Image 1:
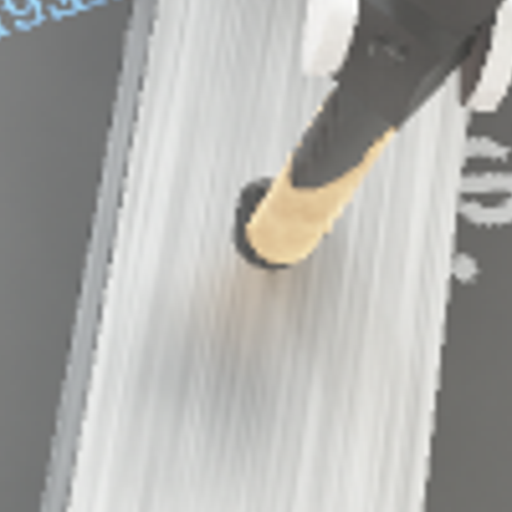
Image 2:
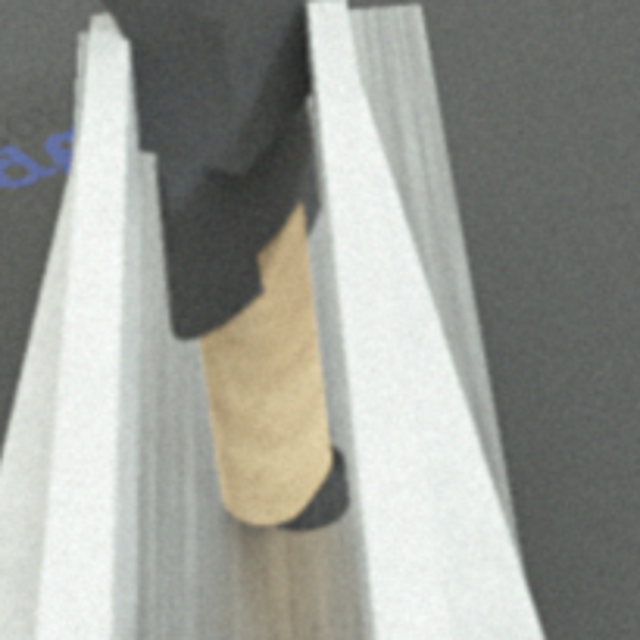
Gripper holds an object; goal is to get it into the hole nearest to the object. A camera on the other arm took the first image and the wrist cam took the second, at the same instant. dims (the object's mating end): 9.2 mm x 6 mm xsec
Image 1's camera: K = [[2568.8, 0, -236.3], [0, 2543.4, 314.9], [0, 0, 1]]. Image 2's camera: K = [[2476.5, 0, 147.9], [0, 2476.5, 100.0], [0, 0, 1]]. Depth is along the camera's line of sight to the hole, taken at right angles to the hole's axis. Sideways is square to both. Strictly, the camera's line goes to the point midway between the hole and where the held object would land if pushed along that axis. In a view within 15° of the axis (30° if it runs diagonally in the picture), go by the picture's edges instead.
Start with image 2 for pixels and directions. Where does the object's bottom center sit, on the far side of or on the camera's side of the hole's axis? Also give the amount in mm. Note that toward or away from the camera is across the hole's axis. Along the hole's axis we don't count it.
0.1 mm to the far side
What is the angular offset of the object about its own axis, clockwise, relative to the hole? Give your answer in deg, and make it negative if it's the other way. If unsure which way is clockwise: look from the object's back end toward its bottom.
30
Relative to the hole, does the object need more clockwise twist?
No.
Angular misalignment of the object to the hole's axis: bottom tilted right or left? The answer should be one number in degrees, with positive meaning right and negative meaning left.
1
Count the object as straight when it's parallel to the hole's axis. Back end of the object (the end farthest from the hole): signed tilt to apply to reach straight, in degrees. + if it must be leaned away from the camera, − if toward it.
2°
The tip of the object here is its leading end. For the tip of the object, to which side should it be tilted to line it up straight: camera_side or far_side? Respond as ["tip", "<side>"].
["tip", "camera_side"]
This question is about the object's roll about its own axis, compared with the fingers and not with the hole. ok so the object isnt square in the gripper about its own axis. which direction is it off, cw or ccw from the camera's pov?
cw
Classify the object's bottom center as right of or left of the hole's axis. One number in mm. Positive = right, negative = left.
-1.7
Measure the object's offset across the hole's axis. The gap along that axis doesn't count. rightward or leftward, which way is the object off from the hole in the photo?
leftward
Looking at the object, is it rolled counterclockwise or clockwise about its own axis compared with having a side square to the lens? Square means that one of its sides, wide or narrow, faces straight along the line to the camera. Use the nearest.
clockwise
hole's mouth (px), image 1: (270, 223)
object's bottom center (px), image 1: (288, 226)
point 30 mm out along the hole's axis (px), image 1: (365, 64)
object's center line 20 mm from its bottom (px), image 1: (357, 120)
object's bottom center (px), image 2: (277, 481)
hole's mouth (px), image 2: (302, 484)
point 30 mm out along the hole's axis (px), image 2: (270, 115)
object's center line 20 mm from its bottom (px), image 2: (247, 250)
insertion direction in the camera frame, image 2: [0.10, 0.85, 0.52]
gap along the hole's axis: 0.3 mm
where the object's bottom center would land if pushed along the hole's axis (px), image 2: (277, 485)
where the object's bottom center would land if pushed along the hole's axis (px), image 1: (287, 228)
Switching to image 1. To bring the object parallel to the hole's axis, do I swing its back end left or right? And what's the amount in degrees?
1° left
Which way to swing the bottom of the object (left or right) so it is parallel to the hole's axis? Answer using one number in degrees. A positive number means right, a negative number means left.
1
